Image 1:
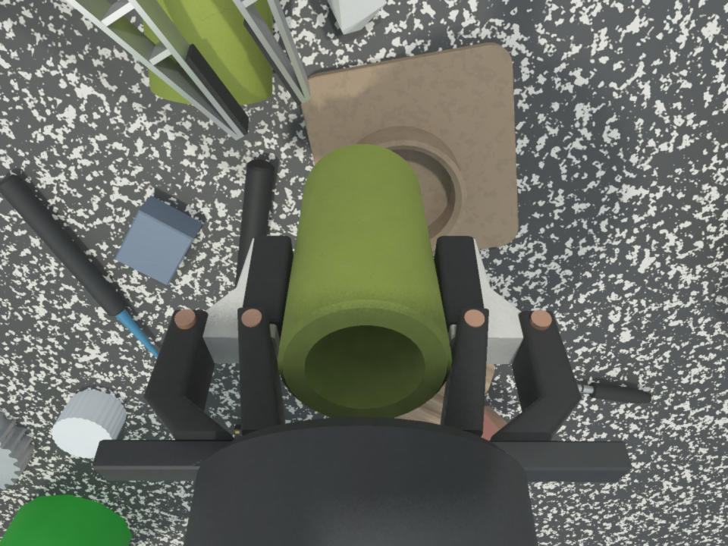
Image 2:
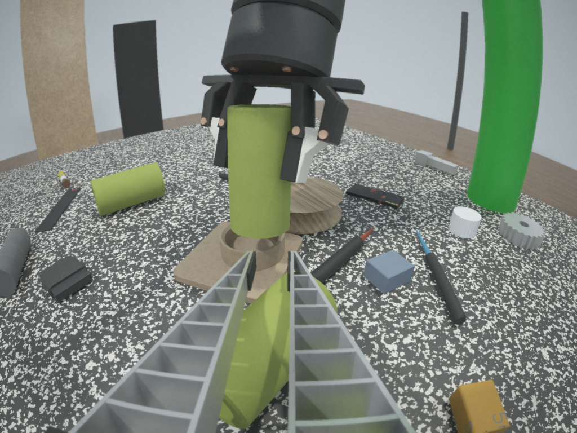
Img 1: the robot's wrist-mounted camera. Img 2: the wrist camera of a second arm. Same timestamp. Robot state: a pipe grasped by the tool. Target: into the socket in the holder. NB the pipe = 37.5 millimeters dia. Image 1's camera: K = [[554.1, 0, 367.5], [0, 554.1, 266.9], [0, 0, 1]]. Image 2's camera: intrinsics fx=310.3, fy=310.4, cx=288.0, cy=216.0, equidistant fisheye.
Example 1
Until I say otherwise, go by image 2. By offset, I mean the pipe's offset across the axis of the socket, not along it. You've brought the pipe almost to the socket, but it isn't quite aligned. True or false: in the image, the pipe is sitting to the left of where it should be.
False

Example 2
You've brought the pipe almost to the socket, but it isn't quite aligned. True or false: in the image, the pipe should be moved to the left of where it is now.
True

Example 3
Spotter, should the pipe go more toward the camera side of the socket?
No

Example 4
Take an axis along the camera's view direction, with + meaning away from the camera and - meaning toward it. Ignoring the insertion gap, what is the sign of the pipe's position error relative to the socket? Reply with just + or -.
-

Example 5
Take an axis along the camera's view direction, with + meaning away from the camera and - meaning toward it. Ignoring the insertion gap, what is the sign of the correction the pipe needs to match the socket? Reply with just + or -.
+

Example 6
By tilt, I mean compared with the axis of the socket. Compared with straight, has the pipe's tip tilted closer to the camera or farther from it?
Closer to the camera.

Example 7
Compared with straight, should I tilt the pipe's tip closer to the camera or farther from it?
Farther from the camera.

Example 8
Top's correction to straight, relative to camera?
5° toward the camera.

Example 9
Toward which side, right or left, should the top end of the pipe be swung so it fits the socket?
left

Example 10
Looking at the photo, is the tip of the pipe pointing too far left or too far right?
It's pointing too far left.
